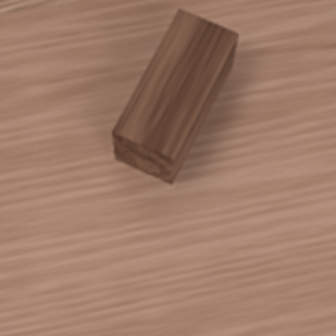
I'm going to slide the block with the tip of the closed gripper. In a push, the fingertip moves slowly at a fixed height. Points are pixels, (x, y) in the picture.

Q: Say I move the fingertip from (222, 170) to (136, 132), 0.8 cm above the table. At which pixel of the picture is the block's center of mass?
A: (175, 97)

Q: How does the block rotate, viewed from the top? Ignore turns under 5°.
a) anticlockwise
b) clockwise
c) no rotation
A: b
